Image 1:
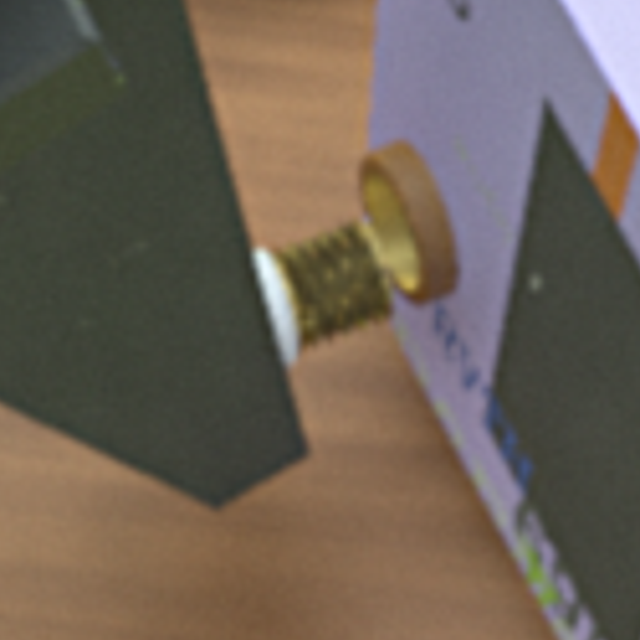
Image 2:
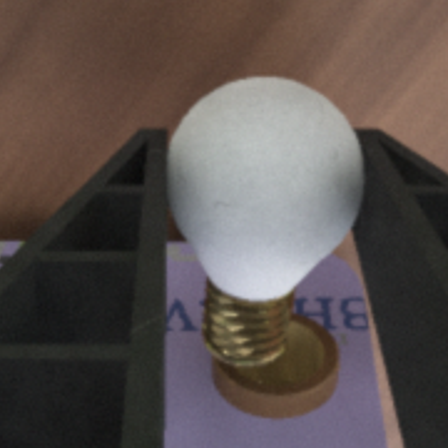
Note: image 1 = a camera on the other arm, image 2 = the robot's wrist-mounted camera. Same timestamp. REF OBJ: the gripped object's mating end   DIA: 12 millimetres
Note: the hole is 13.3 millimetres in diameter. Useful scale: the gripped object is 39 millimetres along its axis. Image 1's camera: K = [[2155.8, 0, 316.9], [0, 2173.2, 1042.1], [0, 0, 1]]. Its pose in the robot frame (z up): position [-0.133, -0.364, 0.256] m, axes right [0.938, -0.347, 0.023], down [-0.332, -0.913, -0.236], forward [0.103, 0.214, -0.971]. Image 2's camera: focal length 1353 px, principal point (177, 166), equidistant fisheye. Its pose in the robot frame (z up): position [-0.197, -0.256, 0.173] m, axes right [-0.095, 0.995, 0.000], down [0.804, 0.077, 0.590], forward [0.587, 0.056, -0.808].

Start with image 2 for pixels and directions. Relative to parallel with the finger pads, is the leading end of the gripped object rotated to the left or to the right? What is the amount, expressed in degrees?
Left, 4°
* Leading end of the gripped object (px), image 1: (377, 268)
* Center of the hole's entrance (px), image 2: (276, 351)
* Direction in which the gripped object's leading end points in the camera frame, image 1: [0.93, -0.37, 0.08]
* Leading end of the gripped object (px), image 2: (243, 339)
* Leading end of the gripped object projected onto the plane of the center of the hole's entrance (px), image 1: (411, 254)
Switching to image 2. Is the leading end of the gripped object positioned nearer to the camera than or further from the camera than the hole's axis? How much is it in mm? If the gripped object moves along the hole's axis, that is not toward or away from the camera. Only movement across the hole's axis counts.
Nearer, 2.5 mm
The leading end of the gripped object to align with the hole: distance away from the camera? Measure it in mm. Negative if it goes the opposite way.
2.5
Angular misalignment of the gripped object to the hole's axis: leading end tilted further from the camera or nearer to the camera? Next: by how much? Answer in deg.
Nearer, 2°
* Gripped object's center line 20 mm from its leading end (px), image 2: (259, 220)
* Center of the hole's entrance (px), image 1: (391, 231)
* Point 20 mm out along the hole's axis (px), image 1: (233, 297)
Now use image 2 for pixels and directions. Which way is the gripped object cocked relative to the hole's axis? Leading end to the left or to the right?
Left
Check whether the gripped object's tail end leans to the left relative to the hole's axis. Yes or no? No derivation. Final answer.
No
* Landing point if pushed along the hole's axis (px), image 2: (242, 362)
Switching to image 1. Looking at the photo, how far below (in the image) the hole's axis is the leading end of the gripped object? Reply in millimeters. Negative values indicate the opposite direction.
3.1
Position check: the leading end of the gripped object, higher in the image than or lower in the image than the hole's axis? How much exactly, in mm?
Lower, 3.1 mm
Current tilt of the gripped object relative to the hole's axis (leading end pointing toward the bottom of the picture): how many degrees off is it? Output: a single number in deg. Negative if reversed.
2
